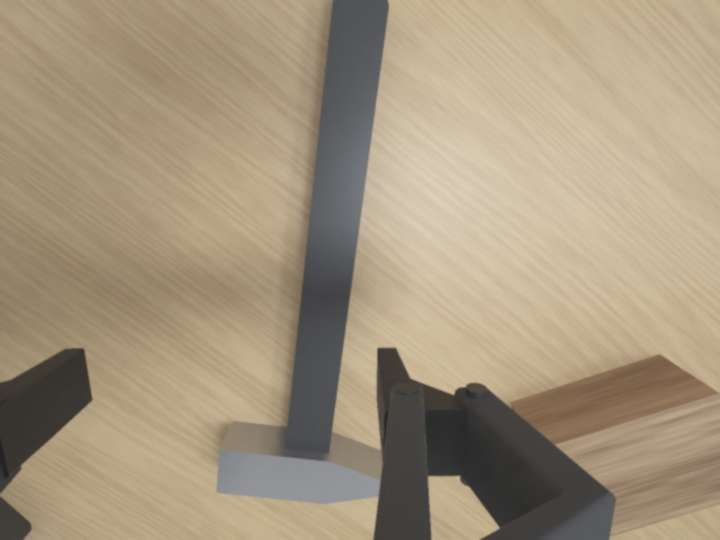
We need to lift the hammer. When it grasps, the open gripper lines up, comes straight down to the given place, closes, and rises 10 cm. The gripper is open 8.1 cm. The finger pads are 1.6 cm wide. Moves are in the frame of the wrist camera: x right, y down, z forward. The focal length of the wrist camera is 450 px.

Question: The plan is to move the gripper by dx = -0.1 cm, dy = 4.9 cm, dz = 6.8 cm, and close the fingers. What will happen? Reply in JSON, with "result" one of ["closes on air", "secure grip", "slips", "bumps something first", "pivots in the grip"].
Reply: {"result": "closes on air"}

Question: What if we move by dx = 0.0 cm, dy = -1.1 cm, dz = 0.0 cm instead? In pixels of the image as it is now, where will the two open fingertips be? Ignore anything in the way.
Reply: [88, 334] and [376, 333]

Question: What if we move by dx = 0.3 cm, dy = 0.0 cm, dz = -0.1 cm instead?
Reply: [99, 375] and [389, 374]

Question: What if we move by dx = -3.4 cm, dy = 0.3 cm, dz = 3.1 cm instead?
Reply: [42, 364] and [275, 363]

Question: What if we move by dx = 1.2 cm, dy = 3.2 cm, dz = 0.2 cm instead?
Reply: [135, 484] and [418, 482]
